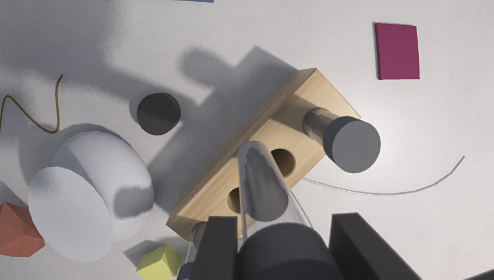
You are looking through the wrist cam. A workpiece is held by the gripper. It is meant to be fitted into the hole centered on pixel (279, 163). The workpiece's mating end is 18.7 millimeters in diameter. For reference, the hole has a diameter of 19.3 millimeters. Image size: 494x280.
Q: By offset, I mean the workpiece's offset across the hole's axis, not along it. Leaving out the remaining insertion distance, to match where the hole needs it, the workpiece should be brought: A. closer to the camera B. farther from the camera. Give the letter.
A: B
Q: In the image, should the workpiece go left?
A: No
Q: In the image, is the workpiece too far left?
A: Yes
